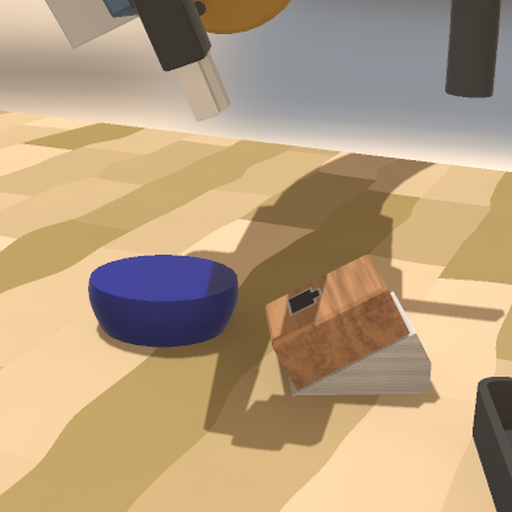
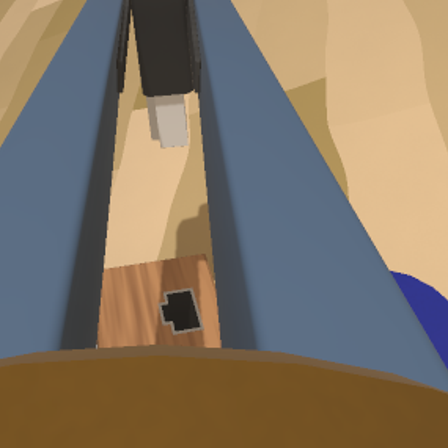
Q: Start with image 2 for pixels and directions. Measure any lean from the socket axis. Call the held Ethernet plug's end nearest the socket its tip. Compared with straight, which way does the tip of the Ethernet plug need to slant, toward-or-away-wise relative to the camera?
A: Away from the camera
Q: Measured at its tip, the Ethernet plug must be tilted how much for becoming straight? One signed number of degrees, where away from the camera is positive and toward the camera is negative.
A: +1.6°
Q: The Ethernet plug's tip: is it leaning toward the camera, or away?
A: toward
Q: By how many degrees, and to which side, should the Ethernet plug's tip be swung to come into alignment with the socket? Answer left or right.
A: 6.0 degrees, left
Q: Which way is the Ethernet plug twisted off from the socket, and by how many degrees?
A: Clockwise, 10.8°
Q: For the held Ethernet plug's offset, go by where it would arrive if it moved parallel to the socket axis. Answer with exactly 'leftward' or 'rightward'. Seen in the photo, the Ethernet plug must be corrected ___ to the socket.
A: rightward
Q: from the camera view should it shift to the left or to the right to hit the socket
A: to the right
